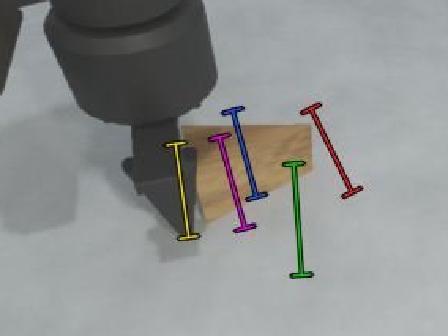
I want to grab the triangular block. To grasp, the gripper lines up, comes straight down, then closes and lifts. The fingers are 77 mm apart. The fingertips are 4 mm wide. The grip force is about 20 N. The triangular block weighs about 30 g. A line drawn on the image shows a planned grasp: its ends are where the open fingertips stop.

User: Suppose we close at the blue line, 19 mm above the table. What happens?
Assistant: It's held firmly, and lifts cleanly.
